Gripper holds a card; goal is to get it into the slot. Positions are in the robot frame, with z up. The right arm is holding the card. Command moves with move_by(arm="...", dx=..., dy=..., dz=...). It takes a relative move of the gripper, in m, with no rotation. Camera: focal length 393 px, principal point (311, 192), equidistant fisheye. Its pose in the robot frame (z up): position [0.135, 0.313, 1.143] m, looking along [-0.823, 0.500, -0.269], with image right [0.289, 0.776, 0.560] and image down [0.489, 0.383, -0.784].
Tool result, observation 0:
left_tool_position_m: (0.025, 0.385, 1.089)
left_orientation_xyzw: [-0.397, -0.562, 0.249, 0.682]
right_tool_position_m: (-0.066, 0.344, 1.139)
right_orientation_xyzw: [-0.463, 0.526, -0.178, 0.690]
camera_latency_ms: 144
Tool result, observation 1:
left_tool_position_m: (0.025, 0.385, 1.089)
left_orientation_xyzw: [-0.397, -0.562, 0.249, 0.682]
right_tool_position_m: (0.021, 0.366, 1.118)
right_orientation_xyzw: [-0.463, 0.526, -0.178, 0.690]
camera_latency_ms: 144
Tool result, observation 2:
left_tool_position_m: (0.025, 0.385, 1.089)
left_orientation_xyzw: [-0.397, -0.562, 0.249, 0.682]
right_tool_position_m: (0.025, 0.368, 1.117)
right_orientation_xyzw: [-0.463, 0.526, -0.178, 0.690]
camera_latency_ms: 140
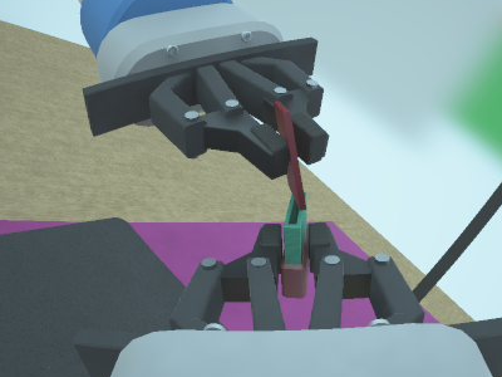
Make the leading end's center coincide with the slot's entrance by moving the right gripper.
move_by(arm="right", dx=0.003, dy=0.001, dz=-0.003)
